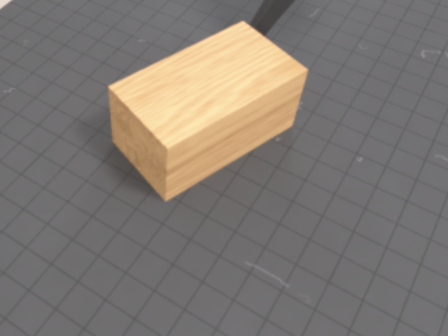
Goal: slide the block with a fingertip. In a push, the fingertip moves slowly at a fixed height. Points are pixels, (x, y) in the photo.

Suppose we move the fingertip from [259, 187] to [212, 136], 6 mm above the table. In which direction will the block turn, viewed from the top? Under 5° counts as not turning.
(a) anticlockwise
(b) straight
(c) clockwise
b
